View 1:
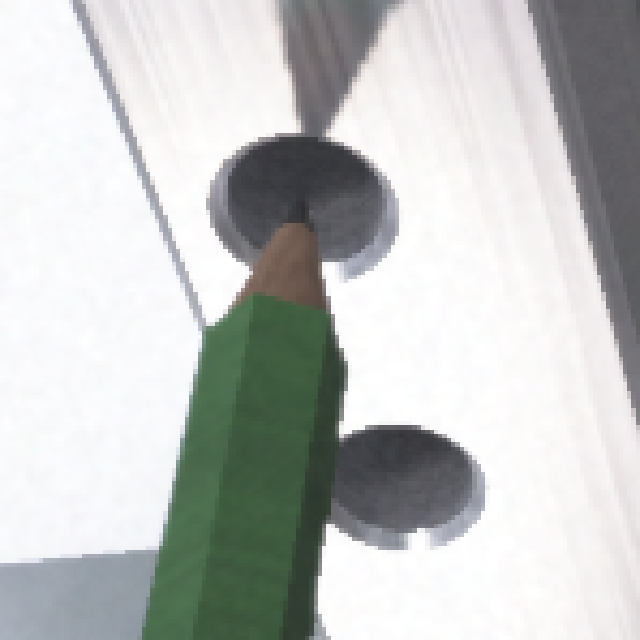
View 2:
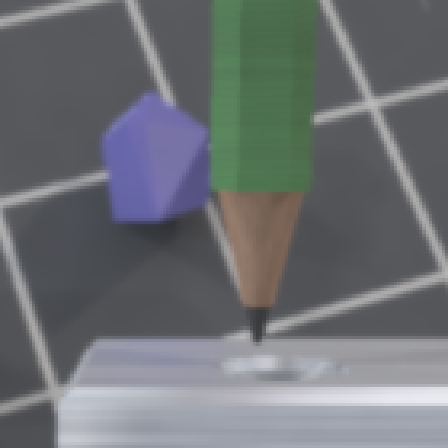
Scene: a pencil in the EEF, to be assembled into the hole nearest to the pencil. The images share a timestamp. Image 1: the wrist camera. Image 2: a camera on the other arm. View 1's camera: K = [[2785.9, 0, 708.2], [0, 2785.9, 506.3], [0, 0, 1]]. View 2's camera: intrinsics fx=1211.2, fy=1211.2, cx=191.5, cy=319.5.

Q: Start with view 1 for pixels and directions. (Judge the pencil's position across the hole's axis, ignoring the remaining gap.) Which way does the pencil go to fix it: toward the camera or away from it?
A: Away from the camera, 2.5 mm.
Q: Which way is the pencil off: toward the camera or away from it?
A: Toward the camera, 2.5 mm.
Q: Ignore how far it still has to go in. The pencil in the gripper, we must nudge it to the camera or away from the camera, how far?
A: Away from the camera, 2.5 mm.
